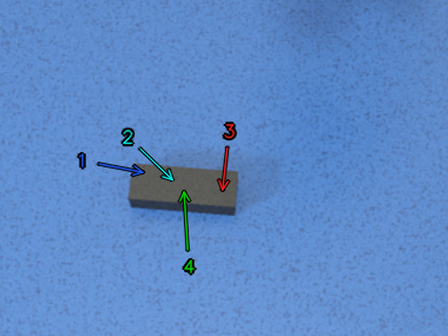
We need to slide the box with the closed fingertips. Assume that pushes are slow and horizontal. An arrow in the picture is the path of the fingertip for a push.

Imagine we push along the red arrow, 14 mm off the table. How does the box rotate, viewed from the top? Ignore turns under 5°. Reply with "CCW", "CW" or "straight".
CW
